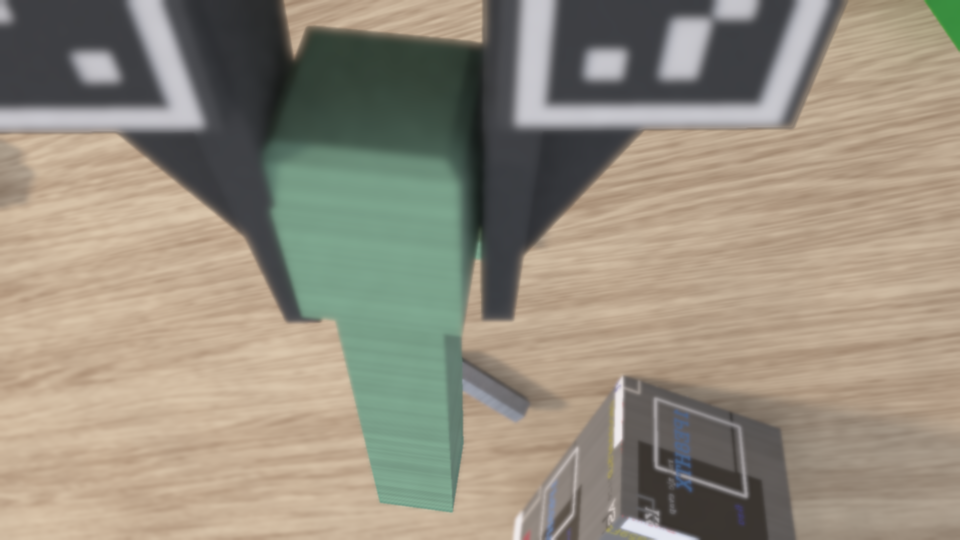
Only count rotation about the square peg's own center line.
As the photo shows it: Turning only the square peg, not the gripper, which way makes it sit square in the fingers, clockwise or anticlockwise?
Anticlockwise
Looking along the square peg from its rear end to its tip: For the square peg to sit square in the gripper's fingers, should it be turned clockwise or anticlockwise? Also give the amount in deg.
Anticlockwise, 9°
